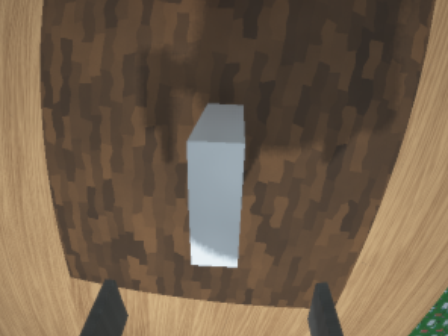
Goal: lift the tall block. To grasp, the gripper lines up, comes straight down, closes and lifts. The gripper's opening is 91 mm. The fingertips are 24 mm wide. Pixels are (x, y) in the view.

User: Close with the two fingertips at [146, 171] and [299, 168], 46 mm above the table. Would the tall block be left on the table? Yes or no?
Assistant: No
